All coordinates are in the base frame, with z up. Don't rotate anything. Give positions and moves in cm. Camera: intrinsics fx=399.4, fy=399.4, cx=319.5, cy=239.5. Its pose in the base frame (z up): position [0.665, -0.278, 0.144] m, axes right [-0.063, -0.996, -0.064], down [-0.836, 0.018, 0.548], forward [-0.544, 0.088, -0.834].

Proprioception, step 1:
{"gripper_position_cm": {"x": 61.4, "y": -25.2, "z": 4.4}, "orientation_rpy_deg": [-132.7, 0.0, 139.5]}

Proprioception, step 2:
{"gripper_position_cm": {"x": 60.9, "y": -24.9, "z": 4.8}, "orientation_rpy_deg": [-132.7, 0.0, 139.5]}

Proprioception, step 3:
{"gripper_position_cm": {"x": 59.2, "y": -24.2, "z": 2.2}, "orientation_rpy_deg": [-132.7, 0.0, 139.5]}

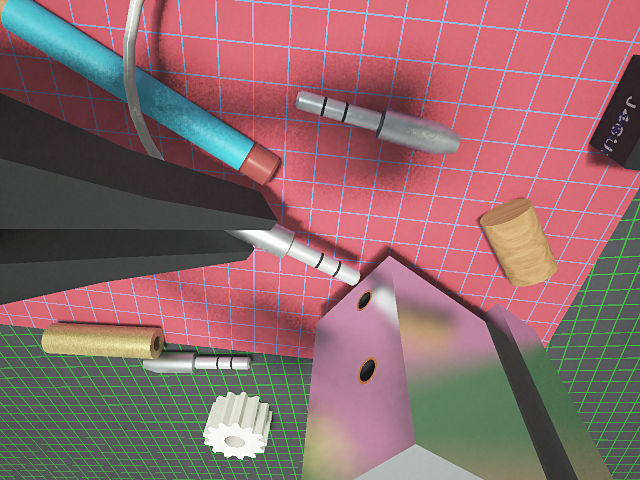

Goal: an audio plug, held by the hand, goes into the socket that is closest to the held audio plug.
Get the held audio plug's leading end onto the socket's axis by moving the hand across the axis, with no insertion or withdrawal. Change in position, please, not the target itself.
{"x": -0.1, "y": 0.1, "z": 0.8}
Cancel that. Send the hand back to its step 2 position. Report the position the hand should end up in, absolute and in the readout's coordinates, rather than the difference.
{"x": 60.9, "y": -24.9, "z": 4.8}
